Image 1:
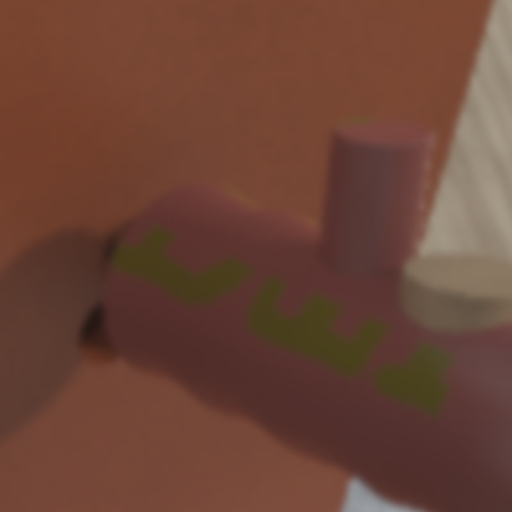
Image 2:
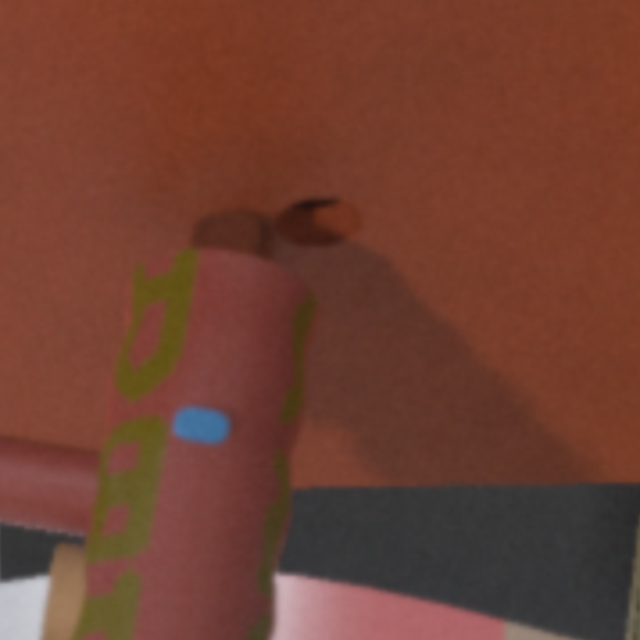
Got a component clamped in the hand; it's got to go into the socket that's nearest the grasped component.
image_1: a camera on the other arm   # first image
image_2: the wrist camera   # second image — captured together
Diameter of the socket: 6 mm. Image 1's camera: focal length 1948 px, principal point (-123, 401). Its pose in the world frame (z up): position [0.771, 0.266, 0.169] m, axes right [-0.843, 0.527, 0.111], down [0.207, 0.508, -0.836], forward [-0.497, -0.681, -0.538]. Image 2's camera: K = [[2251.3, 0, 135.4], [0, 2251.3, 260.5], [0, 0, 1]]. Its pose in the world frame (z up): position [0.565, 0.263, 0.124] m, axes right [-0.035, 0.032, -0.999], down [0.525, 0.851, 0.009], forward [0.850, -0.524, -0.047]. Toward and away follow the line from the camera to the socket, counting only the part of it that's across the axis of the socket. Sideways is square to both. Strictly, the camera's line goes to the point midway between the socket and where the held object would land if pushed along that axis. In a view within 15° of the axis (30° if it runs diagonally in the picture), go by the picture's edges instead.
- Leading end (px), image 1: (133, 257)
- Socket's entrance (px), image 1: (113, 326)
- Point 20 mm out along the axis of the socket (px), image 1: (320, 485)
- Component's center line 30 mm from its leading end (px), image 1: (483, 417)
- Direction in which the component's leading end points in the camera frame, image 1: [-0.52, -0.34, 0.78]
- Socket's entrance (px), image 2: (318, 222)
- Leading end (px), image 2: (234, 233)
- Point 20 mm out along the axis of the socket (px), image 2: (343, 490)
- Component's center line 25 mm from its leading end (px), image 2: (177, 577)
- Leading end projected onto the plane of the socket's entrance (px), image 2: (233, 225)
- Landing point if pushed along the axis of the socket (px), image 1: (127, 252)

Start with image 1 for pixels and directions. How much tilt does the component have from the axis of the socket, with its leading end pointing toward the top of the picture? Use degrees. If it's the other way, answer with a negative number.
-7.4

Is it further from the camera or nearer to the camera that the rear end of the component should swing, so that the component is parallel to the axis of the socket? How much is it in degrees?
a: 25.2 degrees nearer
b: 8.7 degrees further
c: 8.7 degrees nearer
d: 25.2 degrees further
b

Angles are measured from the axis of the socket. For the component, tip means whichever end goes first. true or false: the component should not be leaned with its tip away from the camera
true

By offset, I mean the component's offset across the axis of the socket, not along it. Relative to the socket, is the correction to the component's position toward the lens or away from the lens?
Away from the lens

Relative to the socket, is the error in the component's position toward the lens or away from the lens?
Toward the lens

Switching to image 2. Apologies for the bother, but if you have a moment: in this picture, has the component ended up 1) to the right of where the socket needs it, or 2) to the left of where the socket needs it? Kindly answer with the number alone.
2

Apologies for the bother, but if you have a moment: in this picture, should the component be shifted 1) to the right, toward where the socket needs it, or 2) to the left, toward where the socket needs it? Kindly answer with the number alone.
1
